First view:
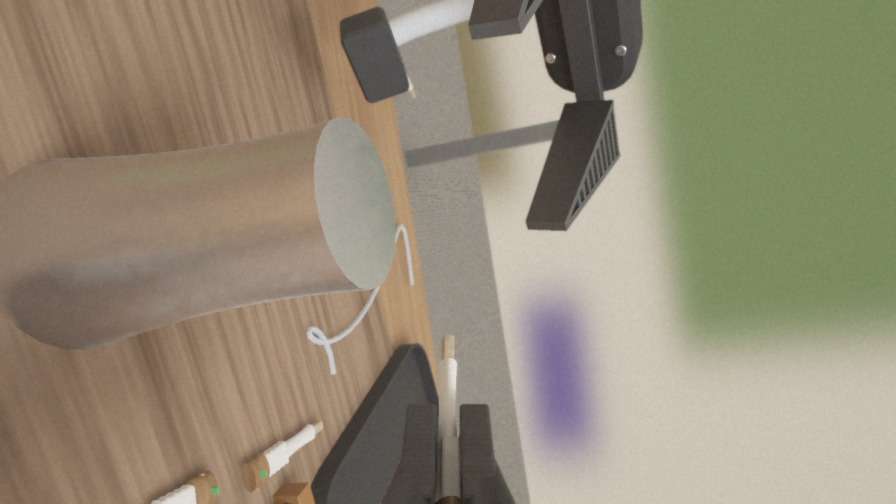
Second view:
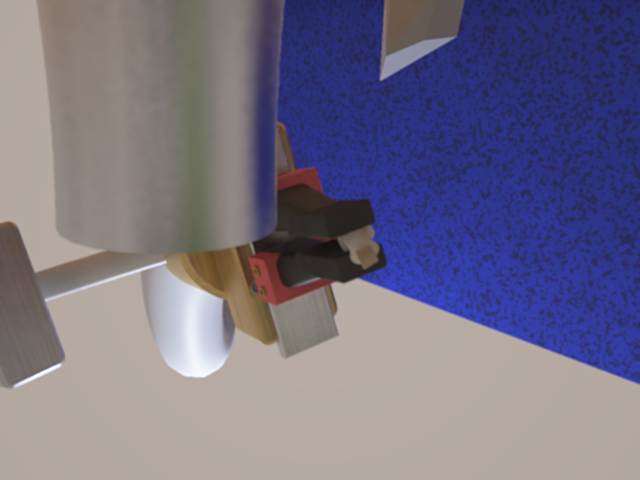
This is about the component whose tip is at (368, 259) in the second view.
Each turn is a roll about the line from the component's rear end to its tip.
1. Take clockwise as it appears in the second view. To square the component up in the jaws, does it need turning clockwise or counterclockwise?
Clockwise
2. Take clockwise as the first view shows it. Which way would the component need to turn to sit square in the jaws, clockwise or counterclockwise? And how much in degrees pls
Counterclockwise, 14.0°
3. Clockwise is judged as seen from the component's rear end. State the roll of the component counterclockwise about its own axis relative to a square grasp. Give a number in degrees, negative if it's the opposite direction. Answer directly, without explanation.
-14.0
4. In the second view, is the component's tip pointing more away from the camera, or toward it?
Toward
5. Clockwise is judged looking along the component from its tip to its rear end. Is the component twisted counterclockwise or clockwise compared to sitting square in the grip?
Counterclockwise
